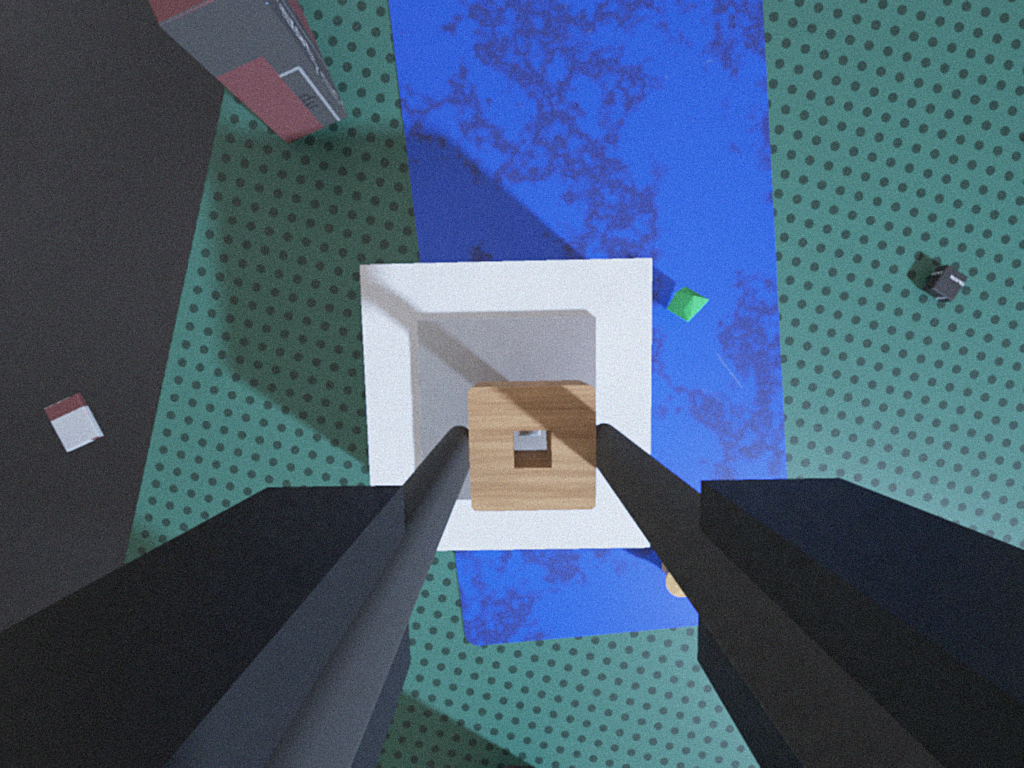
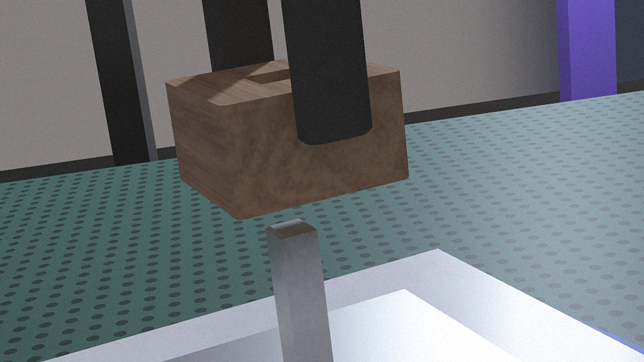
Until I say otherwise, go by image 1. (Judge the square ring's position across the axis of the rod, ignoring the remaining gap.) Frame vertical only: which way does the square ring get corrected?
Toward the top
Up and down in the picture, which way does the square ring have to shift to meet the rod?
Up
